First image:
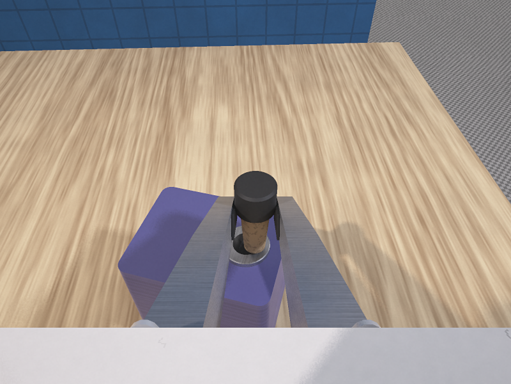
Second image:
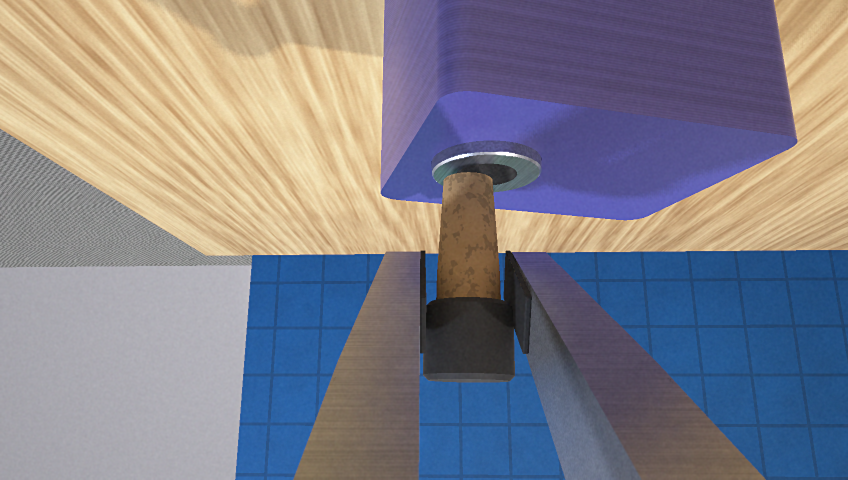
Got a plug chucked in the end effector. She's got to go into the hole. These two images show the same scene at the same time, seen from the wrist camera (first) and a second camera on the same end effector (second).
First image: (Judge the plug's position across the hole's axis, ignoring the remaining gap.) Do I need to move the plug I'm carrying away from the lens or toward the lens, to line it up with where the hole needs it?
I need to move it away from the lens.
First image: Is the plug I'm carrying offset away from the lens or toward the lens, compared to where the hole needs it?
It's offset toward the lens.
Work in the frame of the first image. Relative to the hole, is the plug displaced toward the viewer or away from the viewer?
Toward the viewer
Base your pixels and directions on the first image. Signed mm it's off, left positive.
-4.0 mm
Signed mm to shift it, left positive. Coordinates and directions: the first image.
4.0 mm
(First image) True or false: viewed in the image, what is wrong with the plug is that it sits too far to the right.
True
